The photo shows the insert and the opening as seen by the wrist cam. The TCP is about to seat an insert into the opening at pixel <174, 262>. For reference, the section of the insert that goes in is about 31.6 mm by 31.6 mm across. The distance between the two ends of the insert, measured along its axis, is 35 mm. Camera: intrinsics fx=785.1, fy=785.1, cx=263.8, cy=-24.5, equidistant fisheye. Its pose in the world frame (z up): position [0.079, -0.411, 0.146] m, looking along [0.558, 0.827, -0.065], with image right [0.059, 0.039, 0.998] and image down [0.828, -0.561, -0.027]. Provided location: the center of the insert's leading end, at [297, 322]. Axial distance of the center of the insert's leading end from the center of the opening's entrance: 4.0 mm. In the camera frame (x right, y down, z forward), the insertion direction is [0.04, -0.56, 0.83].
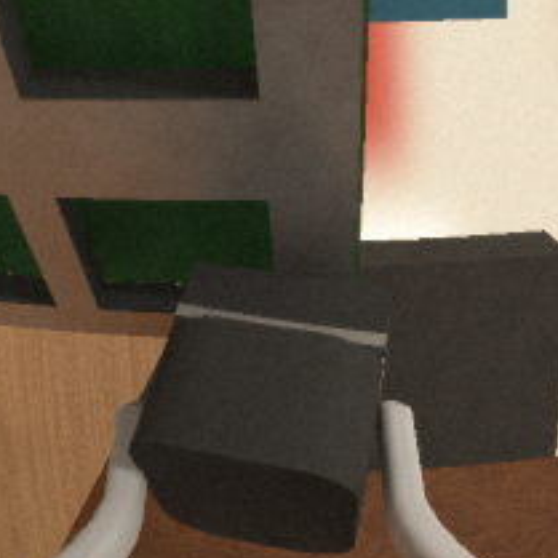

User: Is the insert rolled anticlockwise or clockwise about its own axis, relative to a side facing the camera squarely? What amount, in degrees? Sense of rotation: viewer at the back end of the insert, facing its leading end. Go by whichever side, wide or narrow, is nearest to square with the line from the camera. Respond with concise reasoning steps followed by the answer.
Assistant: Across its leading end, its midline runs from [212, 309] to [384, 334]
Square to the camera, that would run from [212, 302] to [382, 340]
So it's rolled about 9° anticlockwise
=> 9° anticlockwise
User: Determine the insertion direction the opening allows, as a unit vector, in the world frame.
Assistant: [0.00, 1.00, 0.00]
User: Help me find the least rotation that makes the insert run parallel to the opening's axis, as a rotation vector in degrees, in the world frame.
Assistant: [-11, 0, 0]
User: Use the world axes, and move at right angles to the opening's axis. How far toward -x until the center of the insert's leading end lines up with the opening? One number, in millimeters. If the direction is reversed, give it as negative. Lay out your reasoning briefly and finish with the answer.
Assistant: Move to the right ≈ -21.3 mm, along [0.12, 0.00, 0.99]
Move away from the viewer ≈ -10.0 mm, along [0.99, 0.00, -0.12]
x: -21.3 × 0.12 + -10.0 × 0.99 = -12.5 mm
=> 12.5
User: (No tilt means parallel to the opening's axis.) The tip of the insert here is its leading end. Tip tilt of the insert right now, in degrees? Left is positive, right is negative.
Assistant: -11°
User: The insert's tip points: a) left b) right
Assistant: b
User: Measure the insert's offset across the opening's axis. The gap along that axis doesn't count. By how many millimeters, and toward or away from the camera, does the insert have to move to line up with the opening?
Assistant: 10.0 mm toward the camera.
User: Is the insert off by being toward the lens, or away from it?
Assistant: Away from the lens, 10.0 mm.
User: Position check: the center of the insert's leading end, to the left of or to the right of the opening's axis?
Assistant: right
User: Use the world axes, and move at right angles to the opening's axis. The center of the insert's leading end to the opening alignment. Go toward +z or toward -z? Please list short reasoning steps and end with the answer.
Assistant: Move to the right ≈ -21.3 mm, along [0.12, 0.00, 0.99]
Move away from the viewer ≈ -10.0 mm, along [0.99, 0.00, -0.12]
z: -21.3 × 0.99 + -10.0 × -0.12 = -19.9 mm
=> -z
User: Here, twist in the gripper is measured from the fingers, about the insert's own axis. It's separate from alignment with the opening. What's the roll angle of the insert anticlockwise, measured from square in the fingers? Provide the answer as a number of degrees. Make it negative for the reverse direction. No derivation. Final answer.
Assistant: 4
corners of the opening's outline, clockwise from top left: [54, 196], [268, 200], [278, 315], [99, 309]
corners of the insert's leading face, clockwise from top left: [201, 261], [388, 286], [380, 373], [222, 349]
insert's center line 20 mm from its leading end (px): [271, 425]
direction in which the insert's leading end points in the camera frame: [0.23, -0.56, 0.80]
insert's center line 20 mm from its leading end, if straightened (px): [295, 427]
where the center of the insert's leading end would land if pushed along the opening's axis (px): [297, 303]
